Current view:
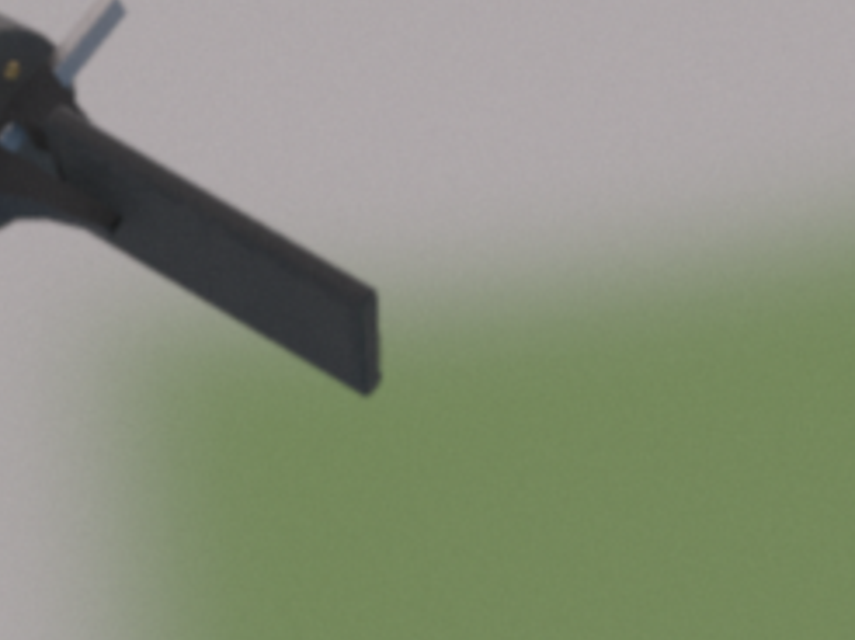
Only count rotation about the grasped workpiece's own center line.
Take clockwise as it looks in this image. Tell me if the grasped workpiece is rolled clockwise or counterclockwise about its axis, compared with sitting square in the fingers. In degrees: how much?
12 deg clockwise
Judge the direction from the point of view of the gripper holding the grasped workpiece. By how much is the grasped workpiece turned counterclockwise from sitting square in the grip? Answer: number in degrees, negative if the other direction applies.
12
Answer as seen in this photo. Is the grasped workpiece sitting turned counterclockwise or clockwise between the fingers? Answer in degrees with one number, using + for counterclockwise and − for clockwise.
-12
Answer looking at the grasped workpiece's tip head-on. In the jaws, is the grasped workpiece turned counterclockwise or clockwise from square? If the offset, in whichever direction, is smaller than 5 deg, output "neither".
clockwise
